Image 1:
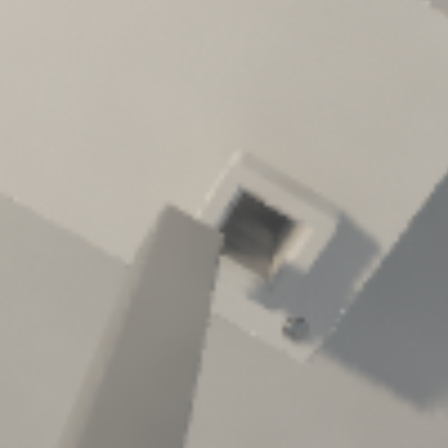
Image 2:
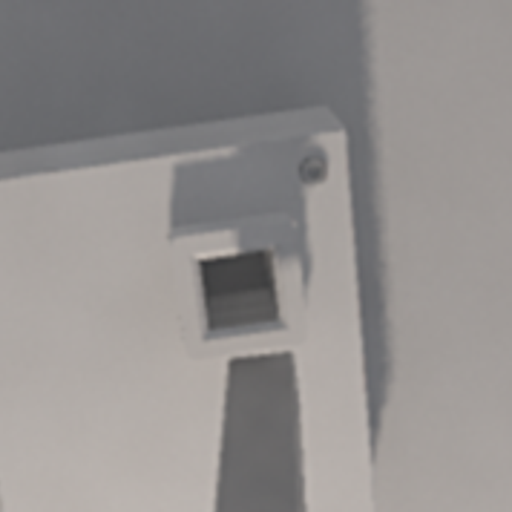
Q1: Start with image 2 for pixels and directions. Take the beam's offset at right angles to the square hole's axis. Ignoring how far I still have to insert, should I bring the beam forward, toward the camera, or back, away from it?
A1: I should bring it forward.
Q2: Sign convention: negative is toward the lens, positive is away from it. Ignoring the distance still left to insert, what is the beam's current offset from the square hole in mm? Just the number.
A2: 11.0
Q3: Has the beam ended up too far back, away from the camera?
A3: Yes
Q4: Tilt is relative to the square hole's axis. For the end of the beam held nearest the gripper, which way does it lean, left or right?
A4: left
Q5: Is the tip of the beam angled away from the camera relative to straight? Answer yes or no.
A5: yes
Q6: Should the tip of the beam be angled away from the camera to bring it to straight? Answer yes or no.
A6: no
